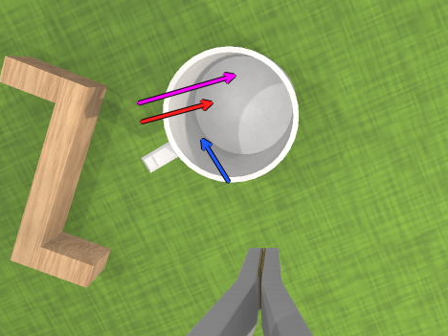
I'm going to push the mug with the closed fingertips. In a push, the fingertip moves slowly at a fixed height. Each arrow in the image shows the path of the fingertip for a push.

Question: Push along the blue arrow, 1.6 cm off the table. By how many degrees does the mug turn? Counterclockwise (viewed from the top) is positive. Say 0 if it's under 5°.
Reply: -17
